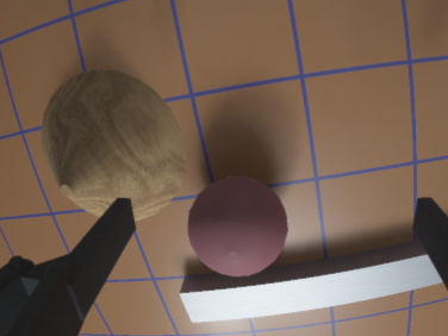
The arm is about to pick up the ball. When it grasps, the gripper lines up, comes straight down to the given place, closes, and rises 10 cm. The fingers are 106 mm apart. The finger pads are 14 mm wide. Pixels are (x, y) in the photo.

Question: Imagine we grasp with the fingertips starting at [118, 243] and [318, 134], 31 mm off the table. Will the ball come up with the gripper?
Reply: No.
